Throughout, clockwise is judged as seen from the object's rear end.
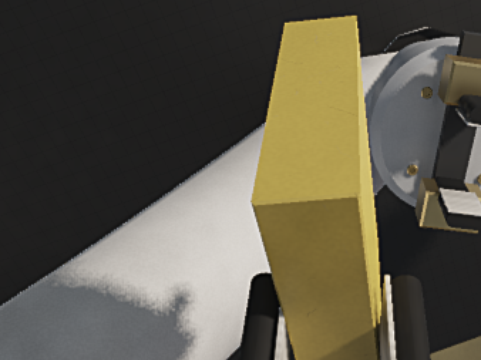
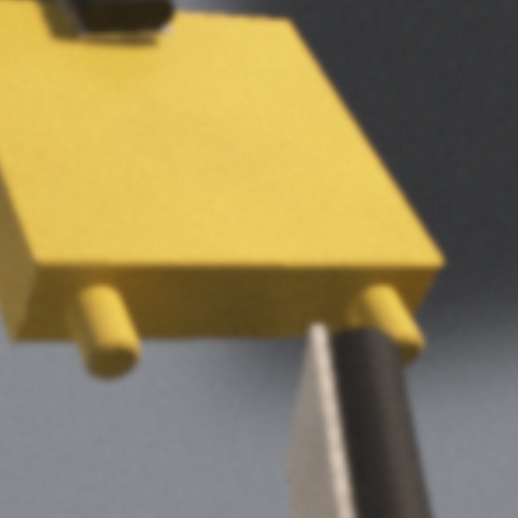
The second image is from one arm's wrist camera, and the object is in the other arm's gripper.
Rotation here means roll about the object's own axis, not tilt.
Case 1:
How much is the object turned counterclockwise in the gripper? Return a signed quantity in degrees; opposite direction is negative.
8

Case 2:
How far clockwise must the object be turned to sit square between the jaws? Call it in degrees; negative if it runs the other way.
8

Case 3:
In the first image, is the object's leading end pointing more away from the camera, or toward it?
Away
